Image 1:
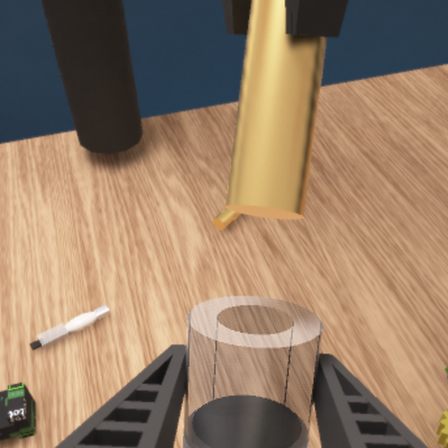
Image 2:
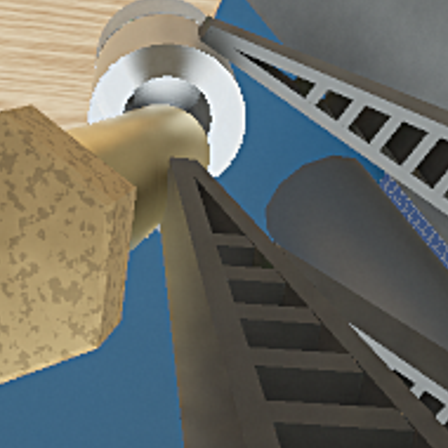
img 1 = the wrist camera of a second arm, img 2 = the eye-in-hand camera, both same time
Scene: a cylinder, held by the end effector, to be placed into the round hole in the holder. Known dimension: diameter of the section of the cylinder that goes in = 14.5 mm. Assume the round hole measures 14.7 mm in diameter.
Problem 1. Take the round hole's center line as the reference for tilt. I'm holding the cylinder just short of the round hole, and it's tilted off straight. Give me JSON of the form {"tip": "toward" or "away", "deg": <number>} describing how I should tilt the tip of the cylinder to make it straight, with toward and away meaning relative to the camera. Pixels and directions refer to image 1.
{"tip": "away", "deg": 19}
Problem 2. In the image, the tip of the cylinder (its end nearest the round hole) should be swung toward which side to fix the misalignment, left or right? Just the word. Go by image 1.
right
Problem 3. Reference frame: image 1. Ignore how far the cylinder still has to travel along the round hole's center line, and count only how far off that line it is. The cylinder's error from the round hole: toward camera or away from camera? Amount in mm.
Away from camera, 2 mm.
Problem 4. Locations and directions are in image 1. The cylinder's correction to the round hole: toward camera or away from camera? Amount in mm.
Toward camera, 2 mm.
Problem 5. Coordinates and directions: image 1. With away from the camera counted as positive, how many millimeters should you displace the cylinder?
-2 mm
